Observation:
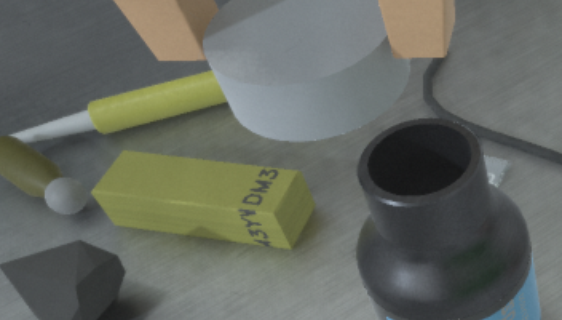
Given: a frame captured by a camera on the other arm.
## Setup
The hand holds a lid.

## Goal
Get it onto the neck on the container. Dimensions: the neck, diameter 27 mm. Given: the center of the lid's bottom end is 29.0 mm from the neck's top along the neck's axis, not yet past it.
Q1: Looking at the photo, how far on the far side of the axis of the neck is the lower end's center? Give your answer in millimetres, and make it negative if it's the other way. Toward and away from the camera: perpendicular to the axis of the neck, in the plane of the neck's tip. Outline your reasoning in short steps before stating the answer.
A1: Lower end at (321, 80), neck at (419, 158)
Gap along the axis ≈ 29.0 mm
Pushed straight on, it lands at (363, 197)
Its miss has a component of 21.8 px toward the camera
Scale that way ≈ 3.29 px/mm
Offset = 21.8 / 3.29 = 6.6 mm
=> -6.6
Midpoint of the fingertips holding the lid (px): (306, 40)
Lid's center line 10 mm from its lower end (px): (302, 31)
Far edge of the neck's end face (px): (406, 121)
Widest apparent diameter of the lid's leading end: 183 px
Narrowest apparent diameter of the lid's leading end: 109 px
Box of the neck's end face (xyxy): [358, 118, 480, 202]
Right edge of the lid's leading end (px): (408, 57)
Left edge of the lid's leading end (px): (231, 104)
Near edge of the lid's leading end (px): (336, 137)
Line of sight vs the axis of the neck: 49 deg
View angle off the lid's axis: 55 deg
